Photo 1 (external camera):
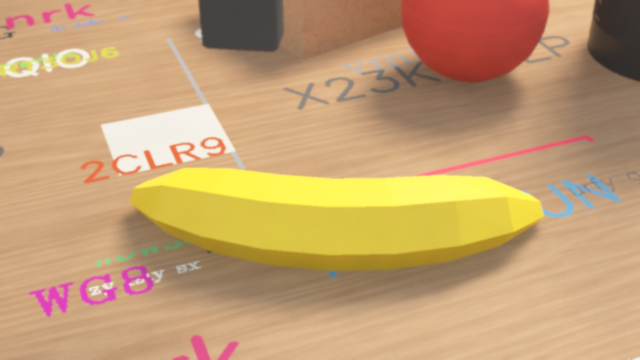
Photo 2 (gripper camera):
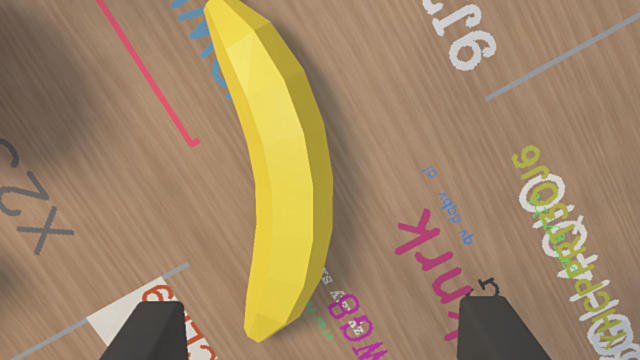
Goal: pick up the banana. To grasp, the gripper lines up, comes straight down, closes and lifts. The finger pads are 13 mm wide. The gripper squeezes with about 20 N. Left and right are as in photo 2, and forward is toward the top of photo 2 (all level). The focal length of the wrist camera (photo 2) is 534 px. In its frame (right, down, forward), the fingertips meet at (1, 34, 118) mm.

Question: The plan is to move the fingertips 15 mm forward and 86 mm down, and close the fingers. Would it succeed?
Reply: Yes.

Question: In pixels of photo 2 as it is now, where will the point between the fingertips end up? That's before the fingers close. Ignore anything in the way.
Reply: (321, 174)

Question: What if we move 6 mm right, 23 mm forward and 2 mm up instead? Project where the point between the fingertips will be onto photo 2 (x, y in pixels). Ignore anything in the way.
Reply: (351, 235)

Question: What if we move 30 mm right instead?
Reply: (459, 330)

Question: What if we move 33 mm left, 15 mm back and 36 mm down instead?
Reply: (207, 312)
